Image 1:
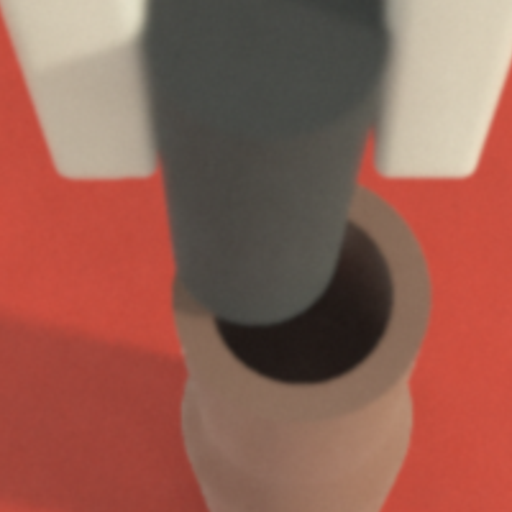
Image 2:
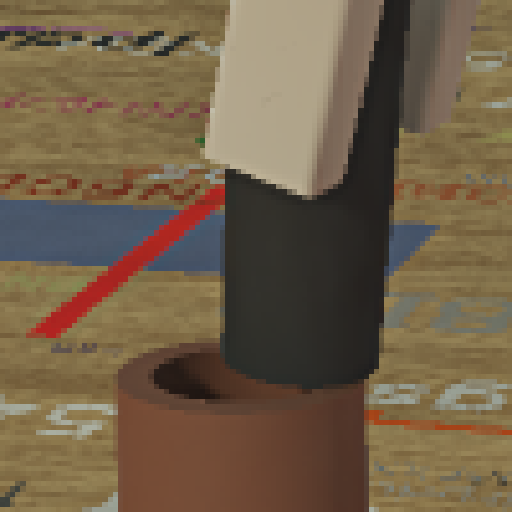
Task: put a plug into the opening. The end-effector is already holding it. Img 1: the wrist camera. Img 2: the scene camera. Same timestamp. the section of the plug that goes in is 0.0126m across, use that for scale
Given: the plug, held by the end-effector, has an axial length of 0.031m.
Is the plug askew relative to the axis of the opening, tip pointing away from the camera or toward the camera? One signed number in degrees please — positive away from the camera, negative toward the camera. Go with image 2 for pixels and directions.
5
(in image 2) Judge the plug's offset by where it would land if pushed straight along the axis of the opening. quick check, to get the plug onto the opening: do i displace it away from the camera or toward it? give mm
toward the camera, 1.5 mm
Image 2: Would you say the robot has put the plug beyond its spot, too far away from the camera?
Yes
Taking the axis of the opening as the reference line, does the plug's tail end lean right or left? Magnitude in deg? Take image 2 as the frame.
right, 4°
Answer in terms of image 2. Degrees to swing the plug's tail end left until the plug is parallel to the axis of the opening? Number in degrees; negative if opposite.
4
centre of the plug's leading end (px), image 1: [254, 246]
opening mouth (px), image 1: [301, 295]
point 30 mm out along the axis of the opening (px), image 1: [307, 152]
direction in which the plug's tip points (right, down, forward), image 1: [-0.05, 0.26, 0.96]
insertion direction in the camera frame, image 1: [0.00, 0.17, 0.99]
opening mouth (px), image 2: [239, 374]
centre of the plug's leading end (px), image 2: [300, 357]
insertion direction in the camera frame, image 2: [0.03, 0.99, 0.15]
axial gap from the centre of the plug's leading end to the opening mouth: 0.8 mm
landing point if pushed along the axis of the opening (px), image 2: [300, 367]
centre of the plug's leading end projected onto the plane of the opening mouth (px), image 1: [254, 249]
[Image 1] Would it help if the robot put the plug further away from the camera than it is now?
No
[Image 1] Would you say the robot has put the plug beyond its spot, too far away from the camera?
Yes
